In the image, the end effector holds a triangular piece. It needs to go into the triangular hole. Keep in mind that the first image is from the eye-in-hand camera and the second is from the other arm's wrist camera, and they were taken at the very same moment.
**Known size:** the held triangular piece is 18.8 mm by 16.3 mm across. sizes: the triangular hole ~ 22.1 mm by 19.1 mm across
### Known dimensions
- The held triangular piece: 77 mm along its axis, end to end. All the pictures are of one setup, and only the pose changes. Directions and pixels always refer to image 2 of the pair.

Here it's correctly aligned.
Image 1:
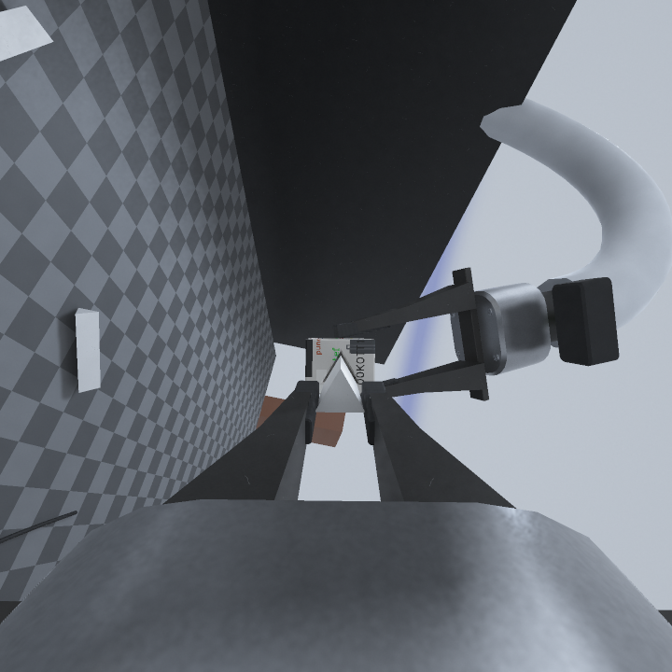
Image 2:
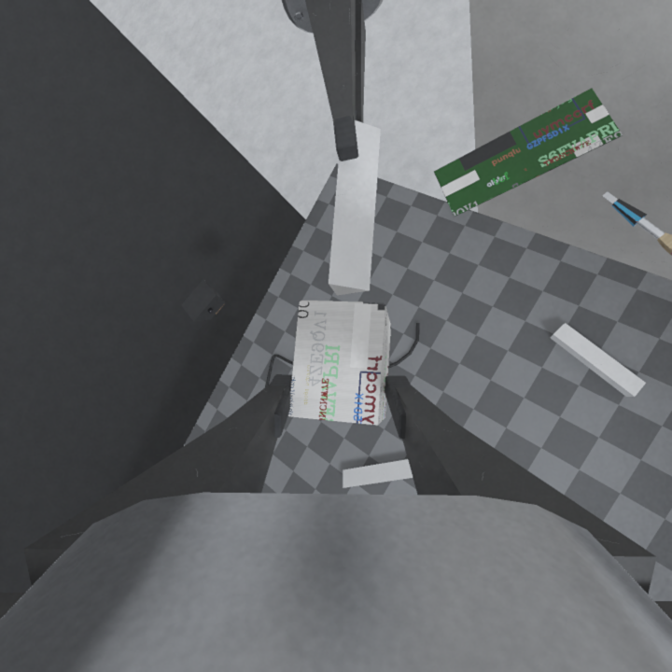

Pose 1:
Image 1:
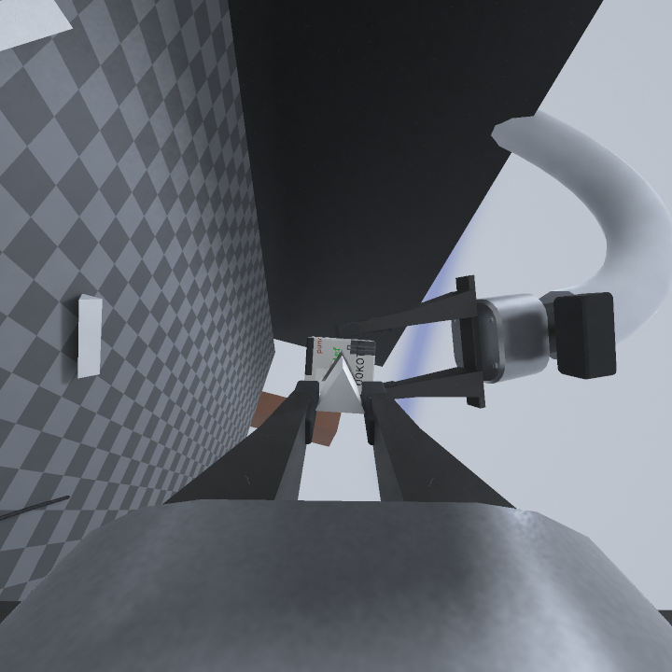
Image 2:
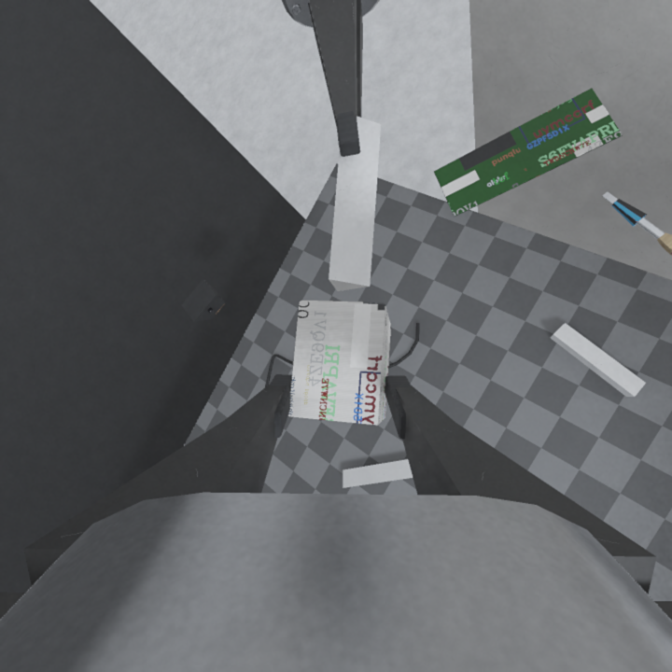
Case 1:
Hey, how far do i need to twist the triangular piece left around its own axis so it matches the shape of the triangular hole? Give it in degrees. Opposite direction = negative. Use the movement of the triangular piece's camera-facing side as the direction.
0
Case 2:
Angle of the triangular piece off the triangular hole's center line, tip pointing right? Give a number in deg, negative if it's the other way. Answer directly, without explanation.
0
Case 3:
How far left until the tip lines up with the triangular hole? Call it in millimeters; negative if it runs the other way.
0.0
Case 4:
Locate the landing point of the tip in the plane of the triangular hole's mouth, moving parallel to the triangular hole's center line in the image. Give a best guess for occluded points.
(343, 312)
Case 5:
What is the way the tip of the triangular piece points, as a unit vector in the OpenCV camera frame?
[-0.08, 0.99, -0.12]

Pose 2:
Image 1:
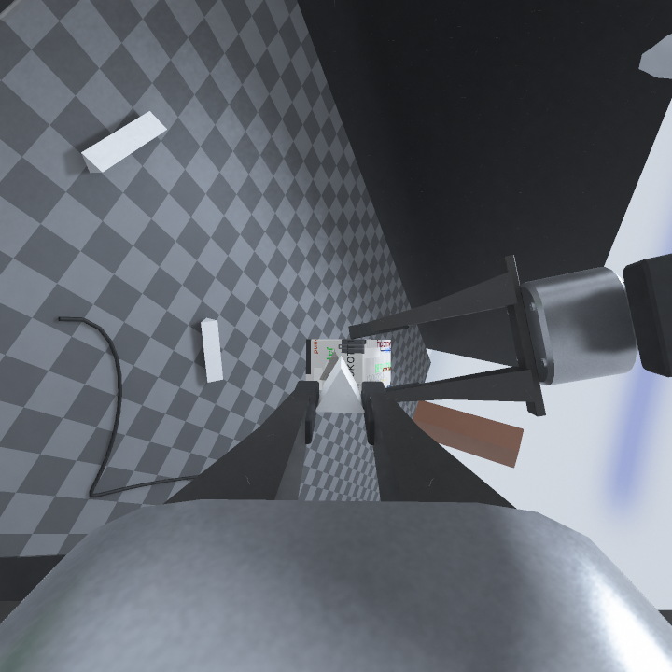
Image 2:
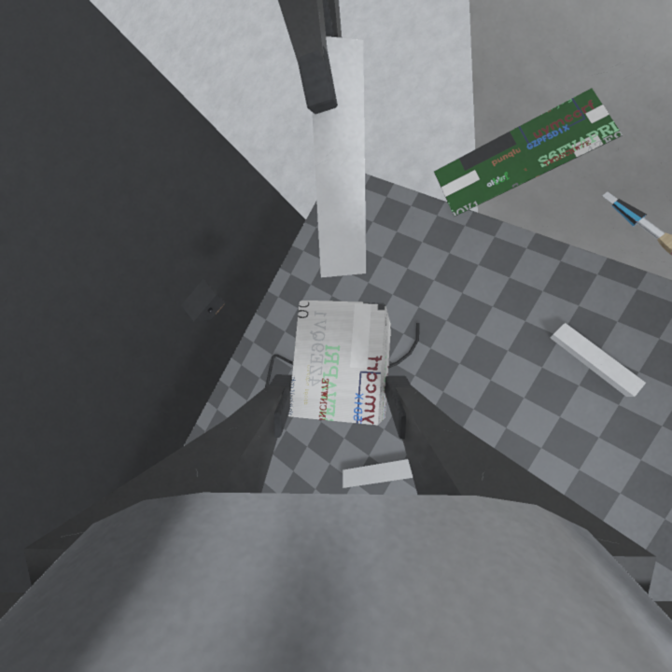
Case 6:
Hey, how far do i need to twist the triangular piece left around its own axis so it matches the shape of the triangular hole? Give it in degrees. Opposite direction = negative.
-1
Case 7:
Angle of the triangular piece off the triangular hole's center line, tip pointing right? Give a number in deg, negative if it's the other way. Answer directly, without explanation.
6
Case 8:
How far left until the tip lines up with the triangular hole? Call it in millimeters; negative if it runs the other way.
-2.7
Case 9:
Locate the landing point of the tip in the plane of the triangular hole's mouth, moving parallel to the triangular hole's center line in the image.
(337, 305)
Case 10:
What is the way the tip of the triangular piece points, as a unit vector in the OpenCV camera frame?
[0.04, 0.94, 0.35]

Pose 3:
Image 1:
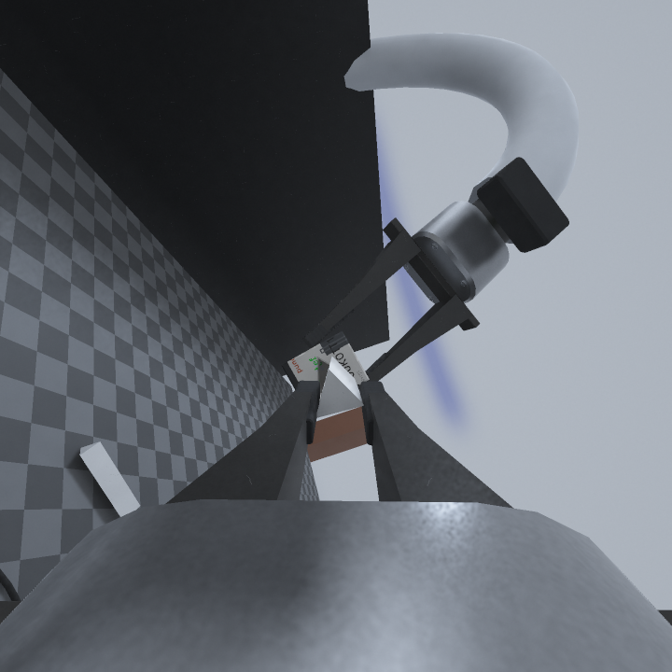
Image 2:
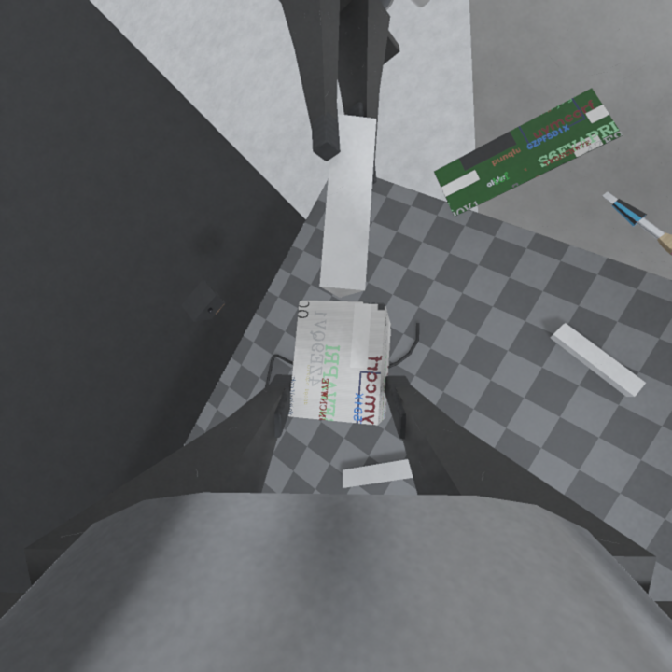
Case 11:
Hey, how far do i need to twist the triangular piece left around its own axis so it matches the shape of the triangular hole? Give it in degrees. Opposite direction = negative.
-15
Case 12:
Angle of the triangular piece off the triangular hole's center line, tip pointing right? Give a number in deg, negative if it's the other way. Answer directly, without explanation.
0
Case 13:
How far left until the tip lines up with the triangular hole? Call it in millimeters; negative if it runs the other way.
-1.5
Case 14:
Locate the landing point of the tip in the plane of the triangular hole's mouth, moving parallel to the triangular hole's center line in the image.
(339, 309)
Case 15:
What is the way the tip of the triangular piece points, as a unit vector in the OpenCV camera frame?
[-0.07, 0.99, -0.12]

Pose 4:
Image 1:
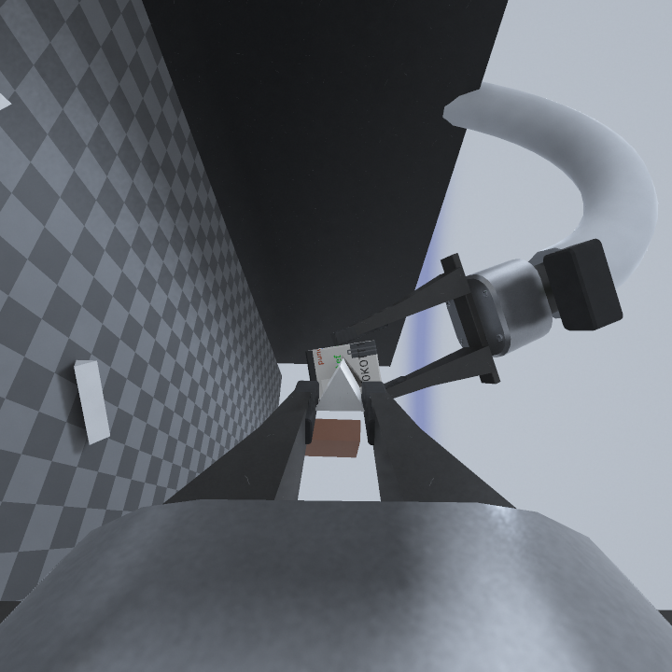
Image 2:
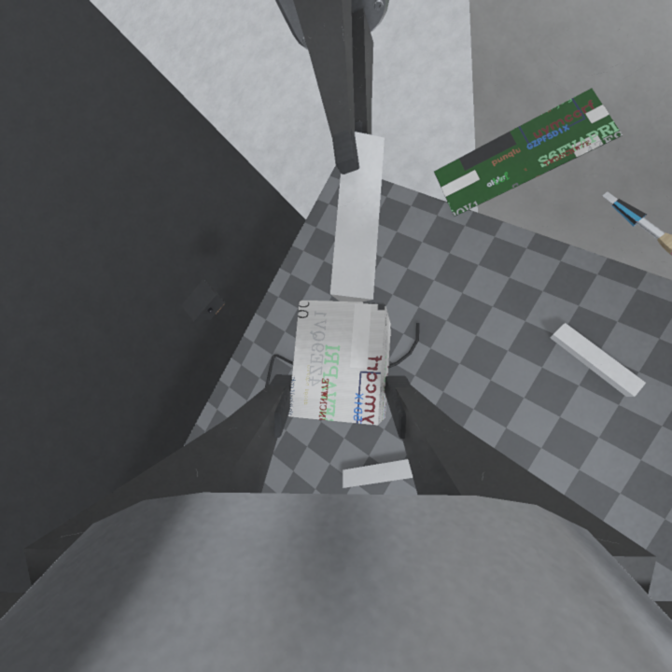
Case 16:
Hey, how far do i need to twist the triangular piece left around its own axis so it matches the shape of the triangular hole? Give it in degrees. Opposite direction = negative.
-10
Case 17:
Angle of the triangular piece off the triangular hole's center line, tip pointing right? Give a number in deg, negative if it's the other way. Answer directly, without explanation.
0
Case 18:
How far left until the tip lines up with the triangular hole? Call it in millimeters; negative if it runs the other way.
2.3
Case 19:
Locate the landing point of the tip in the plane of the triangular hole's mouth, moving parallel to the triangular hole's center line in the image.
(348, 313)
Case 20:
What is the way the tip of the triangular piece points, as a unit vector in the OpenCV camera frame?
[-0.08, 0.99, -0.14]
